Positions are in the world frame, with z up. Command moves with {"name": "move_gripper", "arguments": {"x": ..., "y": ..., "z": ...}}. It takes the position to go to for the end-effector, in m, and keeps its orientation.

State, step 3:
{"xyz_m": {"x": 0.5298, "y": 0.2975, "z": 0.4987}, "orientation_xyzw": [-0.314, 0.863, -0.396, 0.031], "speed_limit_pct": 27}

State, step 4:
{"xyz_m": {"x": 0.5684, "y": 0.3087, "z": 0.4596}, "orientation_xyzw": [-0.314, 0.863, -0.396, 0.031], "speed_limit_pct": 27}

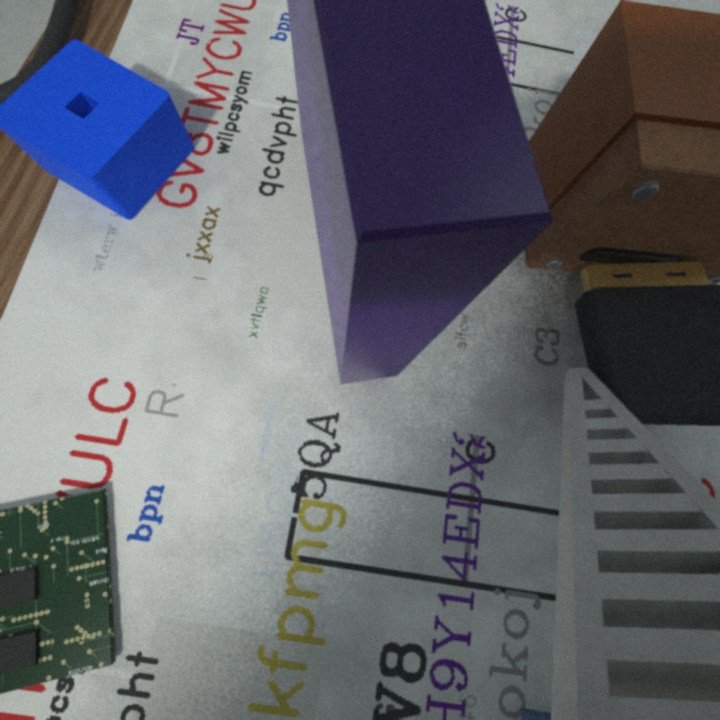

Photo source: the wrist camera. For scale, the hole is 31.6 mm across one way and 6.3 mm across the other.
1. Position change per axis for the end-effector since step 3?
{"x": 0.0386, "y": 0.0112, "z": -0.0391}
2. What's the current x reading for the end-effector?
0.5684
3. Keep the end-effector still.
{"name": "move_gripper", "arguments": {"x": 0.5684, "y": 0.3087, "z": 0.4596}}
